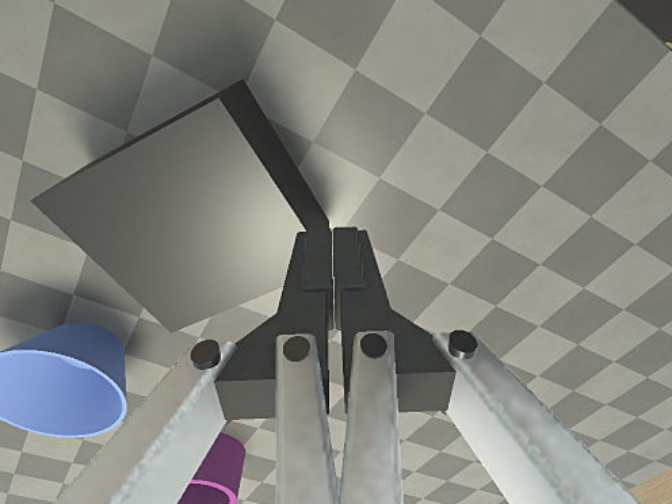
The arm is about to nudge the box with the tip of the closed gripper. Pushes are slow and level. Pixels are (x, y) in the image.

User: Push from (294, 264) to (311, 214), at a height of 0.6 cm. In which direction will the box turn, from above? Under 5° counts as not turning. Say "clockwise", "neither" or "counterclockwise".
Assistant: counterclockwise
